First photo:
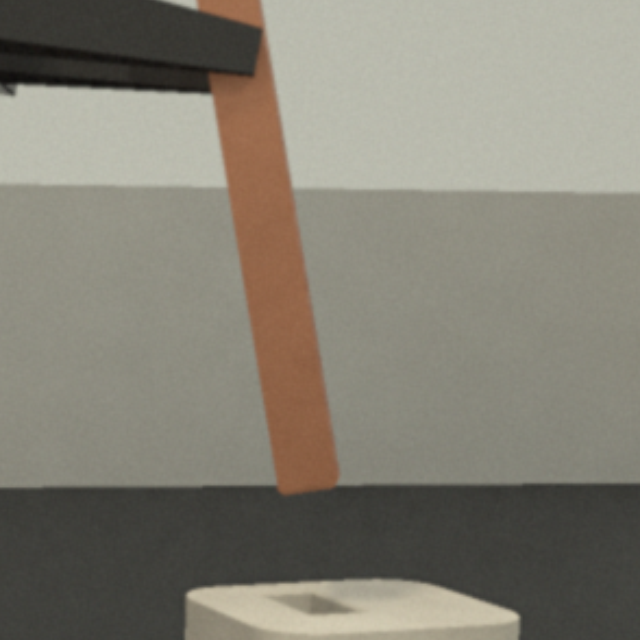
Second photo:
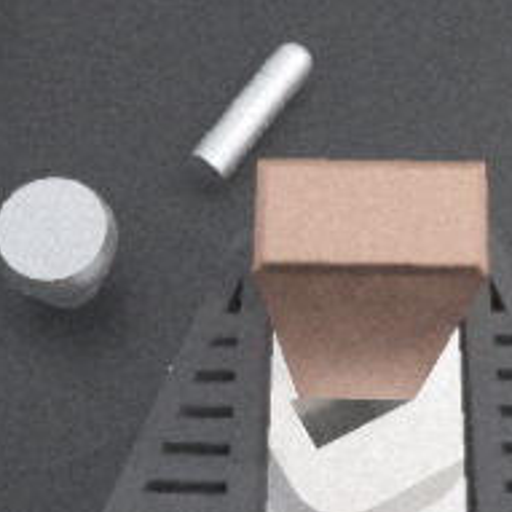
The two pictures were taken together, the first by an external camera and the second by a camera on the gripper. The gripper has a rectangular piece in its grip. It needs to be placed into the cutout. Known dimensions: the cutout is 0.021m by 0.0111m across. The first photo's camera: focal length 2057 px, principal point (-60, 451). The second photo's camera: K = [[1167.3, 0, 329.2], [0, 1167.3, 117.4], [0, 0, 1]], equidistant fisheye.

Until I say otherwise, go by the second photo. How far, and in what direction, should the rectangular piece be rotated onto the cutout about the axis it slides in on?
30 degrees counterclockwise
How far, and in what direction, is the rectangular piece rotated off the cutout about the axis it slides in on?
30 degrees clockwise
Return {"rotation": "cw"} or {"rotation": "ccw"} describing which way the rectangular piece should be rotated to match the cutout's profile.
{"rotation": "ccw"}
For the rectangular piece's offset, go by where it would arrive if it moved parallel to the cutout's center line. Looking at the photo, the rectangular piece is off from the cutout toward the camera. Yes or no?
Yes
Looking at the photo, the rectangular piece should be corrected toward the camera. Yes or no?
No
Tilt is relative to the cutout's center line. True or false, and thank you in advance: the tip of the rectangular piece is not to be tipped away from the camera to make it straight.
True
